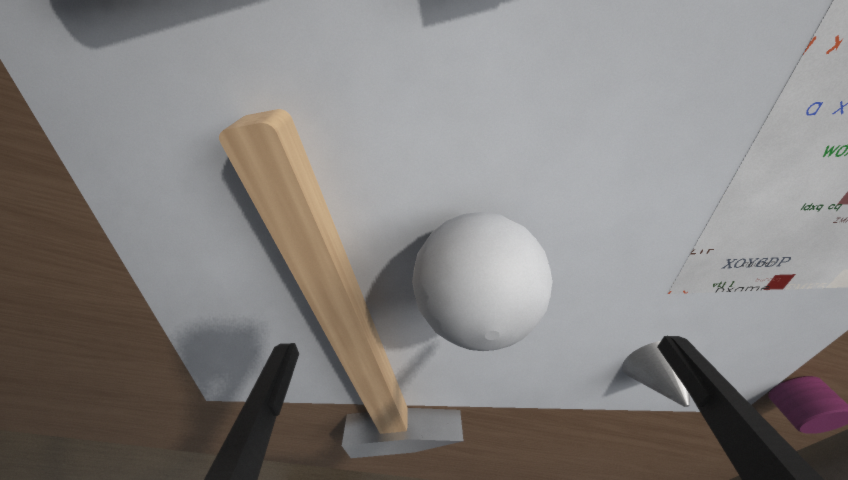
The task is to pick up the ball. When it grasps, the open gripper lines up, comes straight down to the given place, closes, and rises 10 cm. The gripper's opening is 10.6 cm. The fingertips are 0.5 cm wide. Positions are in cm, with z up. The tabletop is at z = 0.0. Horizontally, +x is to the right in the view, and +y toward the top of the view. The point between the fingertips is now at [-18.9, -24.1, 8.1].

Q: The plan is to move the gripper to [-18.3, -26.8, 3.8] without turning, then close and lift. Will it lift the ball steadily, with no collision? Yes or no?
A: Yes

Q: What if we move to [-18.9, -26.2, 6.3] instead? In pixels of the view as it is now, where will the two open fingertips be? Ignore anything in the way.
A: [324, 341] and [608, 335]
